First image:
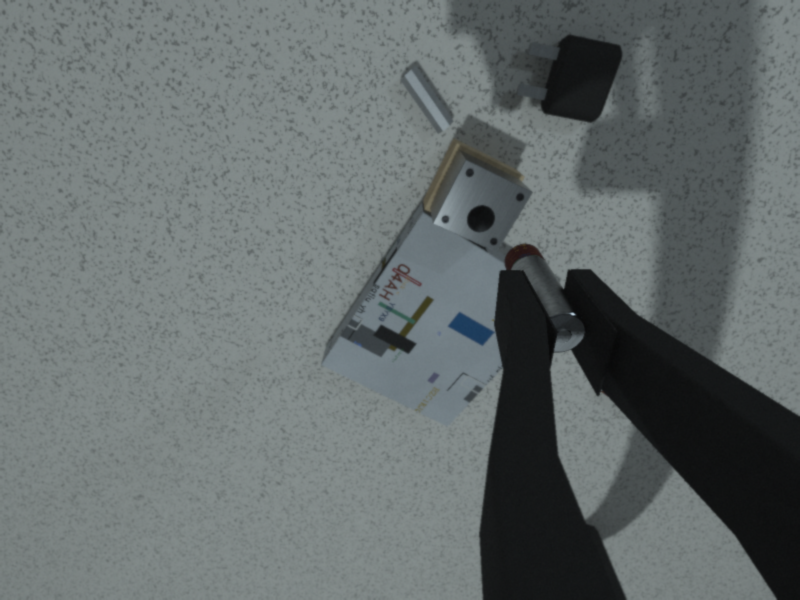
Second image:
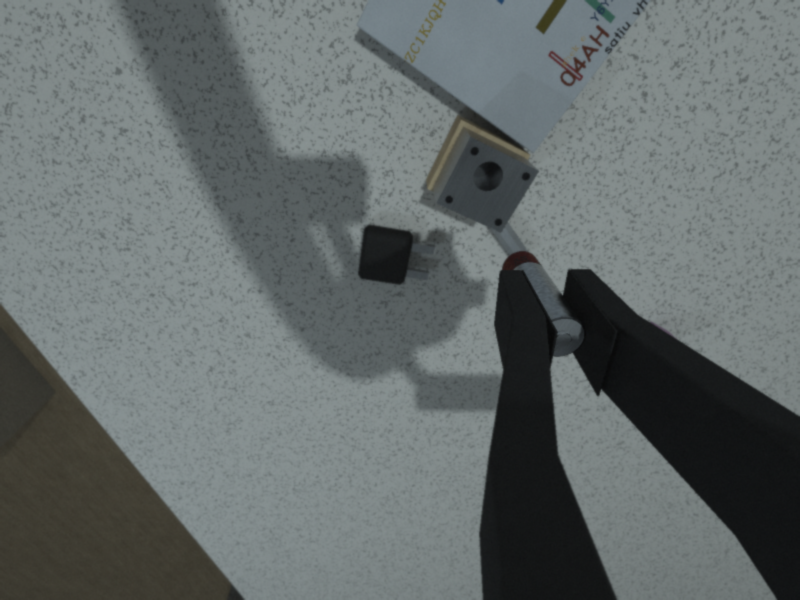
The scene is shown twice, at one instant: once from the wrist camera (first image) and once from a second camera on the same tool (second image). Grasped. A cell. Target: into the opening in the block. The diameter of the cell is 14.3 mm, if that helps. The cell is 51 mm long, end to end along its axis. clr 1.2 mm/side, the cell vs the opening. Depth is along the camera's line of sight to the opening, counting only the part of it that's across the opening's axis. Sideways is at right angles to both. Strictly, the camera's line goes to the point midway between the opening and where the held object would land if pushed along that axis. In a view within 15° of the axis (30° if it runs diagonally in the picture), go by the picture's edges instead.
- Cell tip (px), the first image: [522, 260]
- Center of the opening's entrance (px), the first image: [480, 218]
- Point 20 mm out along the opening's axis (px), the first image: [486, 230]
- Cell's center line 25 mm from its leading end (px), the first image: [539, 291]
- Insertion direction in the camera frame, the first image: [0.01, -0.48, 0.88]
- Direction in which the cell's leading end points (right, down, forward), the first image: [0.02, -0.51, 0.86]
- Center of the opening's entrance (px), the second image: [488, 176]
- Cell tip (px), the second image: [519, 267]
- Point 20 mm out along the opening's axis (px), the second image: [494, 186]
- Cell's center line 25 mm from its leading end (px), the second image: [537, 297]
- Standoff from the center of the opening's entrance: 89.7 mm
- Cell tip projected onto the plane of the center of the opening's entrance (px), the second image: [483, 197]
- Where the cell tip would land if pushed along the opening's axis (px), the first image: [484, 199]
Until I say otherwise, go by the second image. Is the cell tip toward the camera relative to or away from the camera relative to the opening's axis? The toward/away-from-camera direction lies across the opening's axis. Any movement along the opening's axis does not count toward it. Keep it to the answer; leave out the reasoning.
Away
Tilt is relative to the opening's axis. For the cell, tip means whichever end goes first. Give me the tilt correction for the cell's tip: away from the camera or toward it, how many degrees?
Toward the camera, 2°
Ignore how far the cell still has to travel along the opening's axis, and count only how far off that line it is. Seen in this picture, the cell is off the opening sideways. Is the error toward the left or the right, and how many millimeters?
Toward the left, 7.6 mm
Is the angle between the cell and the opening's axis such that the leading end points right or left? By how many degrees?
2° left
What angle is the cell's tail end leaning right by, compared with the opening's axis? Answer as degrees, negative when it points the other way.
+2
